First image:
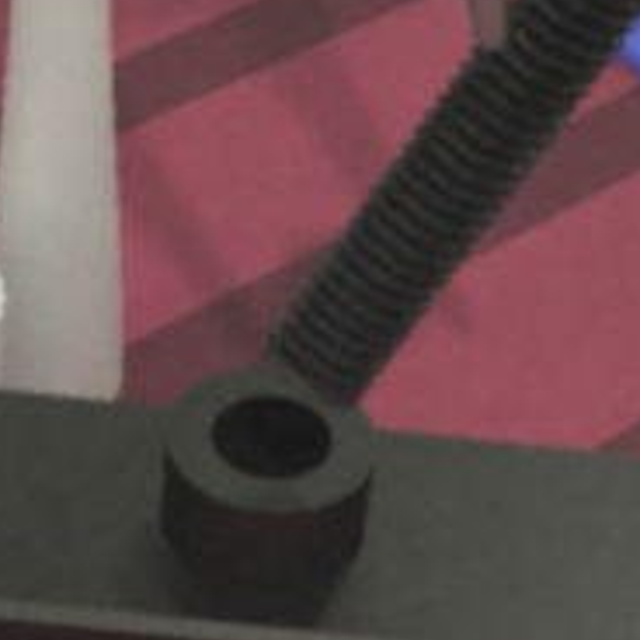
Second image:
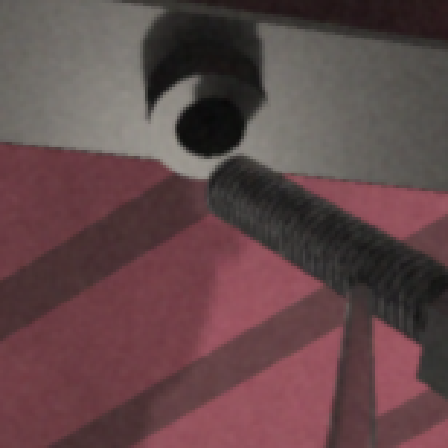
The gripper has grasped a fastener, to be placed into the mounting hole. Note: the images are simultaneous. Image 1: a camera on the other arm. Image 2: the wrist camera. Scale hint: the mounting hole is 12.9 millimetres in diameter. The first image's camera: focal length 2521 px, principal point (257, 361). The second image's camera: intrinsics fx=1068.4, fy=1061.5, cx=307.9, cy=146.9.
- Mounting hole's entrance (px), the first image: (271, 436)
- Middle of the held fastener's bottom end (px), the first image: (309, 372)
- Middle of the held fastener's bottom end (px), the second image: (231, 185)
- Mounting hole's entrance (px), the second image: (211, 128)
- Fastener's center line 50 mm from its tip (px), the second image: (441, 310)
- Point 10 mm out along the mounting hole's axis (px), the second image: (216, 158)
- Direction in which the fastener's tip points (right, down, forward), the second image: [-0.63, -0.32, 0.70]
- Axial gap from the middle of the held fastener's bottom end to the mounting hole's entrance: 12.6 mm
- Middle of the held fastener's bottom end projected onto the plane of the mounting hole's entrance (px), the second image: (223, 146)
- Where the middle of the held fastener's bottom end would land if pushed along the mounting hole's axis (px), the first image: (299, 462)
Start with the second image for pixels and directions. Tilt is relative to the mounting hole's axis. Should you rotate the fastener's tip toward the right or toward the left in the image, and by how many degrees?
Toward the right, 30°
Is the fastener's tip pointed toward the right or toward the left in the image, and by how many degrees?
Toward the left, 30°
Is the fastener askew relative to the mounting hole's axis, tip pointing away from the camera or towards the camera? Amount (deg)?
Away, 4°
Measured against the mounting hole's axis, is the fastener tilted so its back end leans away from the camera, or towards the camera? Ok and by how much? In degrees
Towards, 4°
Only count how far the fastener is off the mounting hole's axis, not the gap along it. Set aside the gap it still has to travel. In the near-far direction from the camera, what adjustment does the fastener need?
Move it nearer the camera.
